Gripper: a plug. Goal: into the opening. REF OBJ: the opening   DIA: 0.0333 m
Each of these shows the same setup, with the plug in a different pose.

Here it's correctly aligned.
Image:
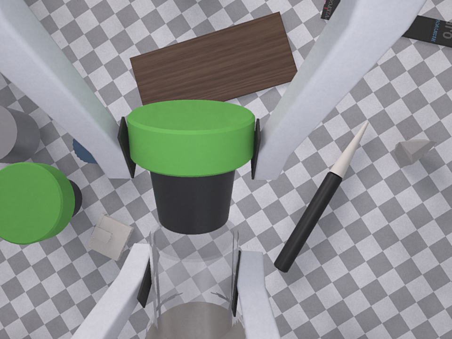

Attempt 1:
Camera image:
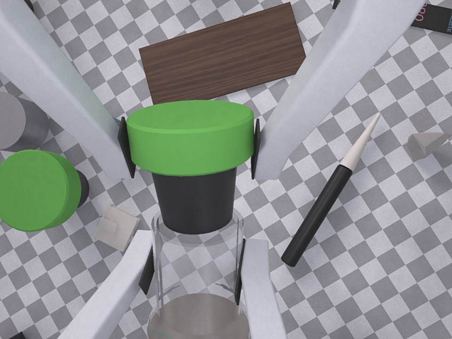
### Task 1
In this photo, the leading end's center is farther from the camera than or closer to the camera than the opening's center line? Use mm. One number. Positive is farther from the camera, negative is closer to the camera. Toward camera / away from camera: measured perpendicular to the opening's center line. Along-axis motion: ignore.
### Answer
0.1
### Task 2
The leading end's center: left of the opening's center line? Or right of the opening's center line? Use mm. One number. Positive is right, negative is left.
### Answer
0.0
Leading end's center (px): (197, 215)
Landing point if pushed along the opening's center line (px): (197, 220)
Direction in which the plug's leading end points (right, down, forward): [0.03, 0.92, 0.38]
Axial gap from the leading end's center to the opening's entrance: 2.2 mm

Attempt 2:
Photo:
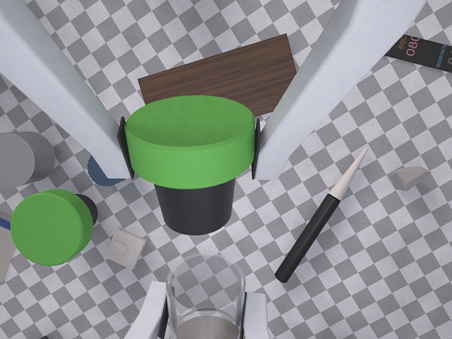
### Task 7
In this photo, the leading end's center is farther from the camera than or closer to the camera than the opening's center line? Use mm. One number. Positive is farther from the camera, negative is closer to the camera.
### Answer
1.0
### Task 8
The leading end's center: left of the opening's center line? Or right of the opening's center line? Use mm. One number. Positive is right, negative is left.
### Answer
-3.1
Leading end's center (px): (197, 212)
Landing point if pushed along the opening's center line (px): (199, 279)
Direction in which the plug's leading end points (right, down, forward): [0.02, 0.85, 0.53]
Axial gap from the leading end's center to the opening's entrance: 40.3 mm

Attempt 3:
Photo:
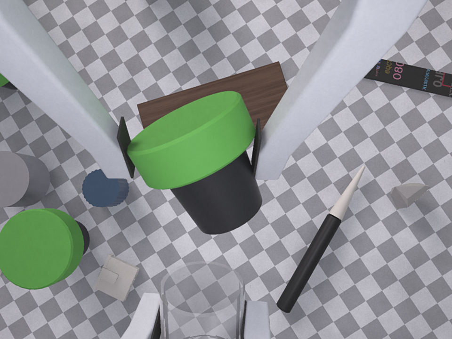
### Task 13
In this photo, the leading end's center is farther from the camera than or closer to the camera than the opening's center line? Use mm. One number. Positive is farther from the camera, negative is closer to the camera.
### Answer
1.2
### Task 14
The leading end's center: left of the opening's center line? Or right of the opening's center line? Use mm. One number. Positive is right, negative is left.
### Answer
11.3
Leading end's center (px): (230, 211)
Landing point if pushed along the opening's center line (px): (228, 284)
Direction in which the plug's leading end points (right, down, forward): [0.41, 0.83, 0.38]
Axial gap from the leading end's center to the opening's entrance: 35.5 mm

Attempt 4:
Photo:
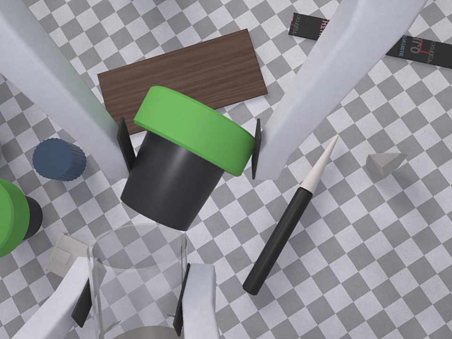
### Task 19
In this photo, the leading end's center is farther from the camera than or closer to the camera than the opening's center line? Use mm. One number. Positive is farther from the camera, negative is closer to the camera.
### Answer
1.6
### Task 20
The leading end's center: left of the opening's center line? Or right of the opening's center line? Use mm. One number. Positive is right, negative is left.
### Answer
6.6
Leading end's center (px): (154, 213)
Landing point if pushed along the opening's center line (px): (155, 240)
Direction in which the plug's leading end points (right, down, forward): [-0.46, 0.89, -0.03]
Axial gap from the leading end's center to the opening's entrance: 11.7 mm

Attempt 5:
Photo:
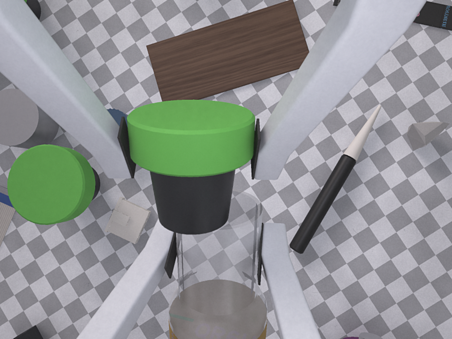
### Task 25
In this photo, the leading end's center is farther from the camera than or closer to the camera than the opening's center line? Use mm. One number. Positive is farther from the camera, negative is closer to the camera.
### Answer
-7.9
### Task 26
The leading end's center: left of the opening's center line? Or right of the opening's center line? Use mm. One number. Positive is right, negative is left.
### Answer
-10.3
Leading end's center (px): (193, 215)
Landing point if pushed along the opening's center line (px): (193, 216)
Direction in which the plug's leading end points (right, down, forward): [-0.02, 0.92, 0.39]
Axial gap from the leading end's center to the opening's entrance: 0.3 mm

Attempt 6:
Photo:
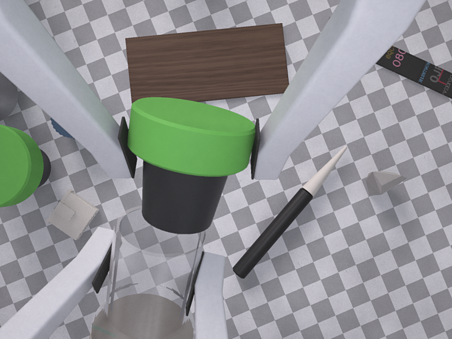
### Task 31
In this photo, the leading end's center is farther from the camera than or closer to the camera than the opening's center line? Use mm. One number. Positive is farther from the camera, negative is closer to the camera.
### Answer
-1.4
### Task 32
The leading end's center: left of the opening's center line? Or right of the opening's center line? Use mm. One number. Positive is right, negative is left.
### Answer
5.5
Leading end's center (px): (177, 215)
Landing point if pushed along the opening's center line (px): (174, 232)
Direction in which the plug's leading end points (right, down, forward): [-0.21, 0.92, 0.34]
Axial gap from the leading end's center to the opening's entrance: 8.2 mm

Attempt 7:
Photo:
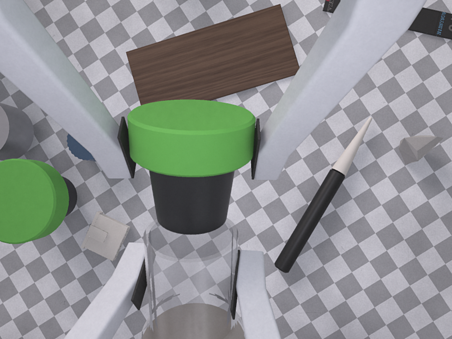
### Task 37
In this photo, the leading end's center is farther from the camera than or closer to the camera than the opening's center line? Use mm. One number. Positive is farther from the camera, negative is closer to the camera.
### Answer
5.5
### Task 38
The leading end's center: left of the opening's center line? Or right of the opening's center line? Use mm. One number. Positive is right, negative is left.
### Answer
0.5
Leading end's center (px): (192, 215)
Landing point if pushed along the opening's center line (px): (192, 225)
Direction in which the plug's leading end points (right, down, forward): [-0.04, 0.92, 0.39]
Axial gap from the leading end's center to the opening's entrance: 4.7 mm
